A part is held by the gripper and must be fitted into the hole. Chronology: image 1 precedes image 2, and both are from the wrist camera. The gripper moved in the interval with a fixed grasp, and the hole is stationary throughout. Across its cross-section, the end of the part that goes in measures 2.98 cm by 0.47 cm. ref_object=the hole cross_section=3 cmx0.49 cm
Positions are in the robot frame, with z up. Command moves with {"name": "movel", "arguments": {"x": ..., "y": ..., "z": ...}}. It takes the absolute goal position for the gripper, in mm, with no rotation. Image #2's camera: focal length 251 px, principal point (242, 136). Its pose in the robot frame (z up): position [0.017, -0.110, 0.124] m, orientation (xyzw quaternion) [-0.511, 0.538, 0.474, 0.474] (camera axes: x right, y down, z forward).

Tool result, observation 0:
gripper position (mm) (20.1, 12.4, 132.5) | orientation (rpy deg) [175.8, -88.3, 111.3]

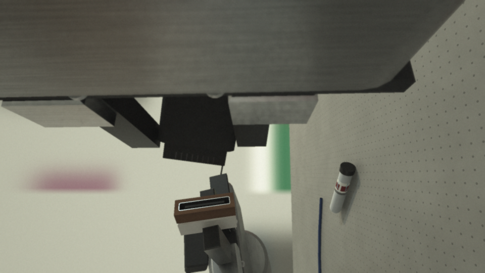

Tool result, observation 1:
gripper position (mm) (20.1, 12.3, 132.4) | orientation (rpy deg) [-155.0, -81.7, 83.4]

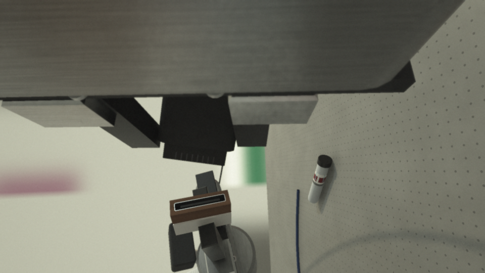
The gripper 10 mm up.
{"name": "movel", "arguments": {"x": 20.1, "y": 12.3, "z": 142.4}}
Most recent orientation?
[-155.0, -81.7, 83.4]
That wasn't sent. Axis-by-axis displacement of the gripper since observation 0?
(0.0, -0.1, -0.1)
